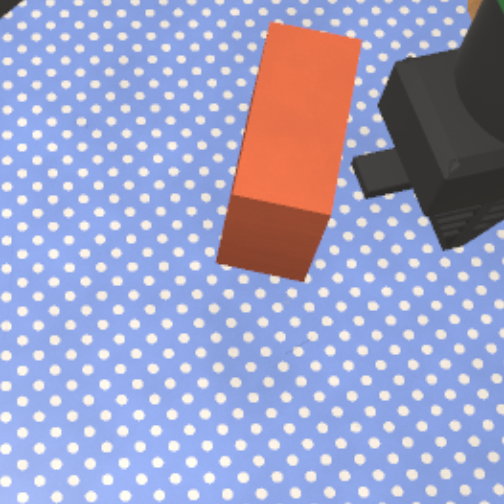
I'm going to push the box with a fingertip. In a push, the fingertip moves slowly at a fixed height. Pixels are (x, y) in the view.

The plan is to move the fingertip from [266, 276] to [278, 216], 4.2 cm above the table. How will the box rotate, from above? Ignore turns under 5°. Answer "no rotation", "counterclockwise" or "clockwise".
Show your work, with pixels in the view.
In the view, it goes mostly up.
The center of mass is at [287, 153]. Projected to the push's height, it's at [291, 138].
The push's line passes through the center of mass.
Pushing up, through the center of mass, slides it with almost no turn.
Answer: no rotation
